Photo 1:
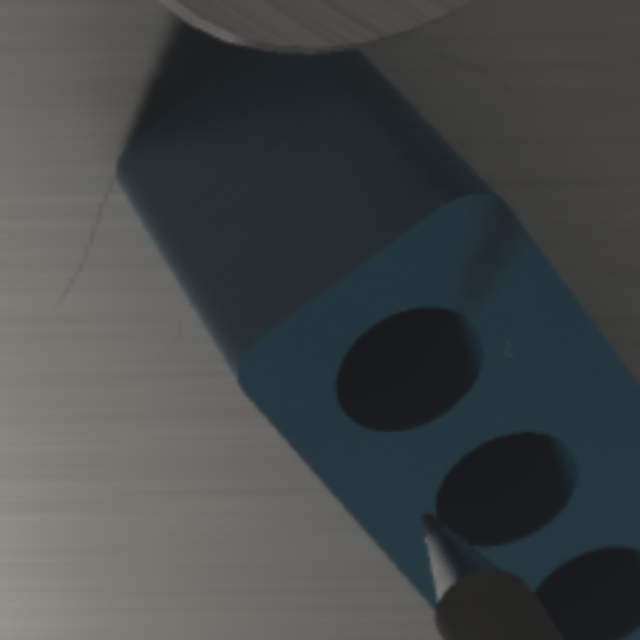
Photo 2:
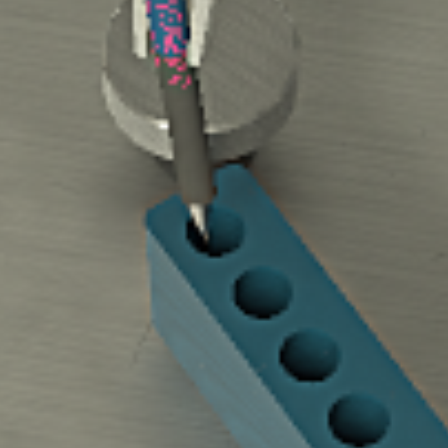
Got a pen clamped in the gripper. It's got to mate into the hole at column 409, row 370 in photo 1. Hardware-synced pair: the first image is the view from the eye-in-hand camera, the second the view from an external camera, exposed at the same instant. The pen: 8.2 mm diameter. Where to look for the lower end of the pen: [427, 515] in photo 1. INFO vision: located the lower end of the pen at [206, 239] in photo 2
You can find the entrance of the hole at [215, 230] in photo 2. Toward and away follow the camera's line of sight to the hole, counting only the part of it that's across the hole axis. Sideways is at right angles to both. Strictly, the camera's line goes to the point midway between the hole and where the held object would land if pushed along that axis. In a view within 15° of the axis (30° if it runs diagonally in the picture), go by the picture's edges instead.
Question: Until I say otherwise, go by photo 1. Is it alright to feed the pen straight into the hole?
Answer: No. Swing the pen's tail end 8° further from the camera, pivoting on its leading end. Shift the pen 6 mm to the right and 7 mm nearer to the camera. Then guide it straight in.
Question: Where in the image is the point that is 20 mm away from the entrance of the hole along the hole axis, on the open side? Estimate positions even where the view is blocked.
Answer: [494, 484]
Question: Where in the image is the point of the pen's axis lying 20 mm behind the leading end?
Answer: [495, 629]
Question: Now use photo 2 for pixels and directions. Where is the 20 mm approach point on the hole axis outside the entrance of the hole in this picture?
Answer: [214, 183]
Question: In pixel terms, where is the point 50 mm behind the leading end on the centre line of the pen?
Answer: [181, 94]
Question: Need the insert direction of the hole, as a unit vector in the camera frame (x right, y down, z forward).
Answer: [0.03, 0.42, 0.91]
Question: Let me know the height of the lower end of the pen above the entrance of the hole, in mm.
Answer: 11 mm
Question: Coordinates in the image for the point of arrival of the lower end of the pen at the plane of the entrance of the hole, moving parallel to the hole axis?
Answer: [207, 265]
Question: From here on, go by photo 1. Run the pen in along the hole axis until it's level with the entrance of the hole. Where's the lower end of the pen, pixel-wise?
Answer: [383, 452]
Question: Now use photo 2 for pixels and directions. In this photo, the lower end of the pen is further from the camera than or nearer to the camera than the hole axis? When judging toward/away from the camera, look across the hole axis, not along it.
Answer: Nearer
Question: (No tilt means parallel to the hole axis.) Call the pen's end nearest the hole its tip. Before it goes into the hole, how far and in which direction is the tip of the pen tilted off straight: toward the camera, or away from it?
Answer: 6° toward the camera
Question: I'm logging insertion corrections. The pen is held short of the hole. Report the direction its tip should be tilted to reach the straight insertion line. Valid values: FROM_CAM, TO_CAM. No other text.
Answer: FROM_CAM
